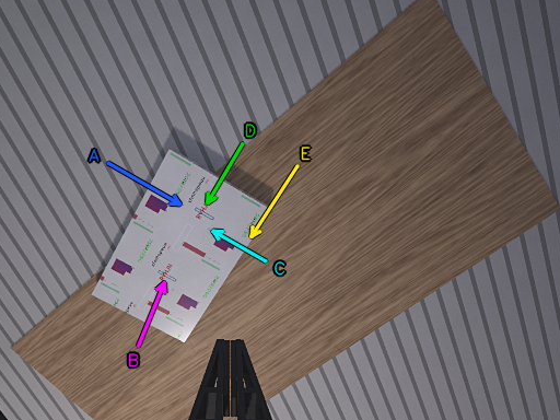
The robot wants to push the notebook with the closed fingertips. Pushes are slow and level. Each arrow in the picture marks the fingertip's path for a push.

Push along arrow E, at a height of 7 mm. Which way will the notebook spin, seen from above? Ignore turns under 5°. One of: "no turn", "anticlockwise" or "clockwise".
clockwise
